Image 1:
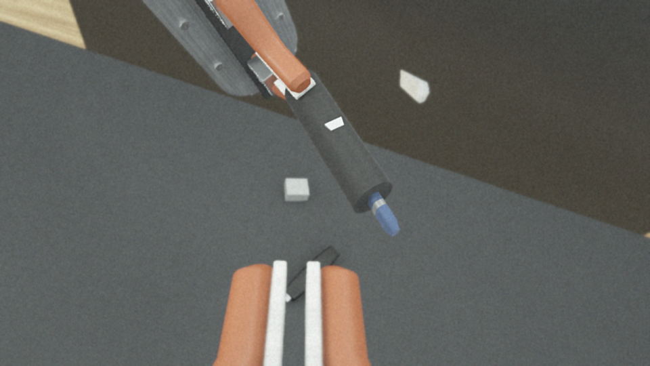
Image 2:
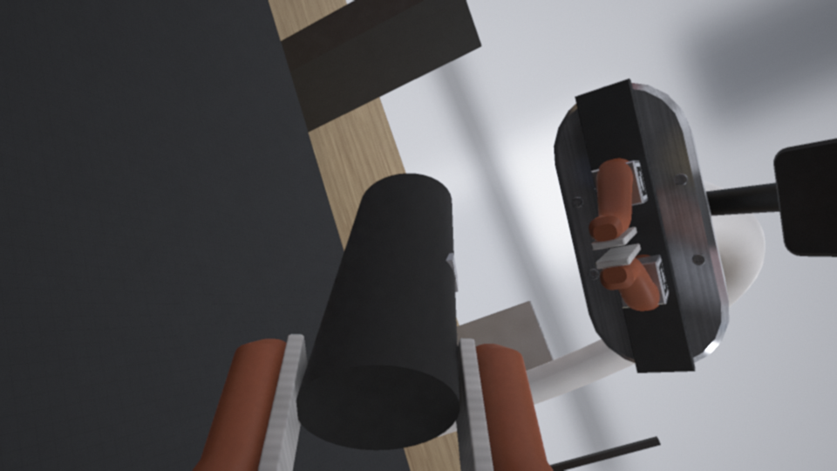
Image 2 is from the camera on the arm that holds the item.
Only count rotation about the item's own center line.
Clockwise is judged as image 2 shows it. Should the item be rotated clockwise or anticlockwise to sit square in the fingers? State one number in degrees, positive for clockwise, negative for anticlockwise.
13.8

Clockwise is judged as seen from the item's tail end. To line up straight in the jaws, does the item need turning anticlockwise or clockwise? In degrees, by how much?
Clockwise, 13.8°
